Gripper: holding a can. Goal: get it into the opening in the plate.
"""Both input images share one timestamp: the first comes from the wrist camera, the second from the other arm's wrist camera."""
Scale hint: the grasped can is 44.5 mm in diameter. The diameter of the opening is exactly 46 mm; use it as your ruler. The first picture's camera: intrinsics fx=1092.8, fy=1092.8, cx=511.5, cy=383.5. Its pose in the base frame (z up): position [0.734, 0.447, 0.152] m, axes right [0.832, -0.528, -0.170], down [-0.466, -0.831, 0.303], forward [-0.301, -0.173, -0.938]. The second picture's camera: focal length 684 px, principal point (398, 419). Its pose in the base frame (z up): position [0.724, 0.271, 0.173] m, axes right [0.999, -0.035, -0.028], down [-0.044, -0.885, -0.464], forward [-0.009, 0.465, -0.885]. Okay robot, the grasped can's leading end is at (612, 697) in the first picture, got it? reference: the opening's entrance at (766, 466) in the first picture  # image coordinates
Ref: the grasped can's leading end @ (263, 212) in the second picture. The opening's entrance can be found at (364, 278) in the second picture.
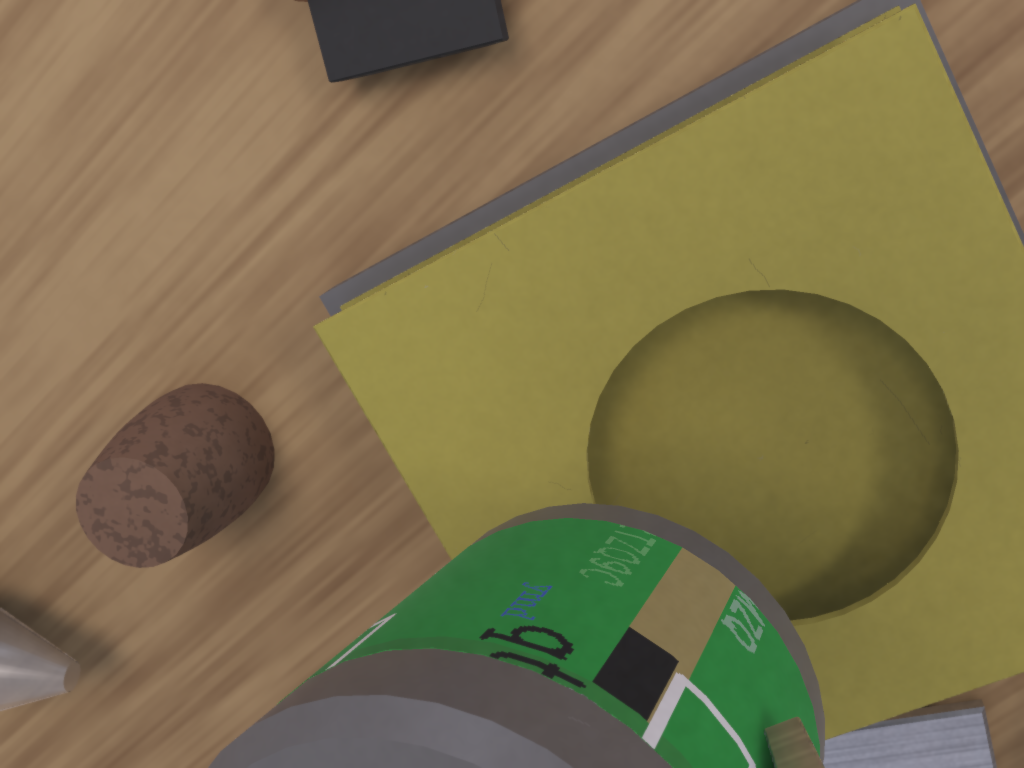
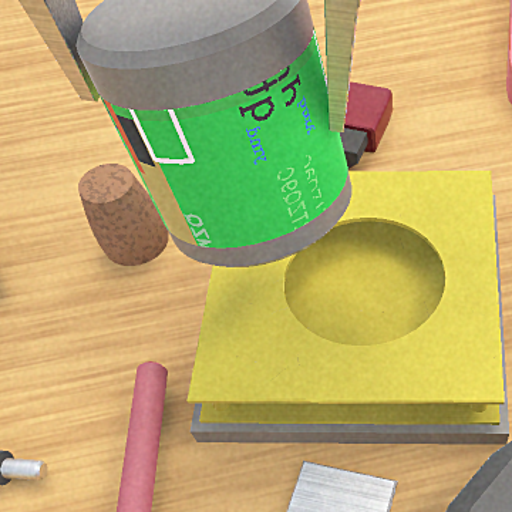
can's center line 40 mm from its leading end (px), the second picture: (200, 39)
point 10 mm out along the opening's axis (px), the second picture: (361, 254)
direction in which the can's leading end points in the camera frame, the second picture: [0.16, 0.61, 0.77]
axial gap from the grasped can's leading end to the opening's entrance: 31 mm
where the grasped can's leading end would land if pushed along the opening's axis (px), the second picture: (285, 293)
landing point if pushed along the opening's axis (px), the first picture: (632, 564)
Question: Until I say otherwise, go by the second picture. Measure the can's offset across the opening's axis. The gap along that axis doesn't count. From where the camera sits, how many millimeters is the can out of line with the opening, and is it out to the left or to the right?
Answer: 23 mm, to the left
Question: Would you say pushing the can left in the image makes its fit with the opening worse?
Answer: Yes
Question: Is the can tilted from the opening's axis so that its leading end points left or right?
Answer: right
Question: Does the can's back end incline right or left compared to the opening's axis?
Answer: left
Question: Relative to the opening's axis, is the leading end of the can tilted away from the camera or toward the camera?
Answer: toward
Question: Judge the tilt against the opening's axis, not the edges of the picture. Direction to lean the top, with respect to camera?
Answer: Toward the camera.
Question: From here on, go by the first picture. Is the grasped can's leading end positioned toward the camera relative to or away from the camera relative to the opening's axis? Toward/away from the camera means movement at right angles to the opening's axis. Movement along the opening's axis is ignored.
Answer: away
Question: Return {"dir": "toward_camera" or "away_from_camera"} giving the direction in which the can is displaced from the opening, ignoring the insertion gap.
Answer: {"dir": "away_from_camera"}
